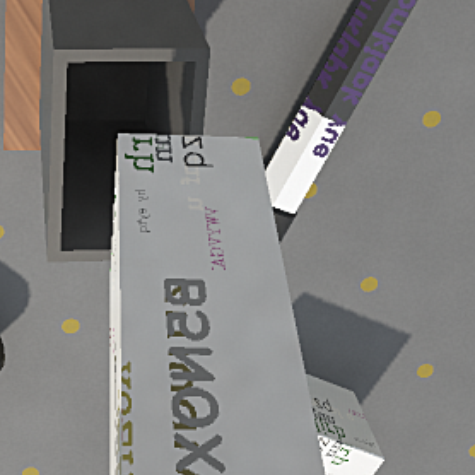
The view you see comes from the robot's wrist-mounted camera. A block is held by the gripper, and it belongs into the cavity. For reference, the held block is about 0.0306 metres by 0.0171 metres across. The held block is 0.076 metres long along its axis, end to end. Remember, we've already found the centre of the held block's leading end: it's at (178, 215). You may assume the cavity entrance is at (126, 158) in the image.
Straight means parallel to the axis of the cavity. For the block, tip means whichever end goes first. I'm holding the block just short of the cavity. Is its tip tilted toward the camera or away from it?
Toward the camera.
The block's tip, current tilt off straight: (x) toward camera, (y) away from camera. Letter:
x
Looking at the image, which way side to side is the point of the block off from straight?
Right
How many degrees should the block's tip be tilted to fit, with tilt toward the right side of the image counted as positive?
-9°
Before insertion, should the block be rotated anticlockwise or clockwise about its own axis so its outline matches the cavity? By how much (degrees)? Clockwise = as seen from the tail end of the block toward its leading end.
2° clockwise
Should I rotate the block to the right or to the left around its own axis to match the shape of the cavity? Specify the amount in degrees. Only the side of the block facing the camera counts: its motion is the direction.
2° right
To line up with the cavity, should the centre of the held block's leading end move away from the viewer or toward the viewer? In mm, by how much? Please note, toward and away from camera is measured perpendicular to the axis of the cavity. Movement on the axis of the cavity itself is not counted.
0.1 mm away
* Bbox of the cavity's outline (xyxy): [60, 61, 195, 251]
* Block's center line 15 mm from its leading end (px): (188, 326)
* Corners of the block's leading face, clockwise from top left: (117, 131), (257, 136), (231, 287), (109, 283)
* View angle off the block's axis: 53°
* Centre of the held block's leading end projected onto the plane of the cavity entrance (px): (159, 149)
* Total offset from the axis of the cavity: 5.2 mm
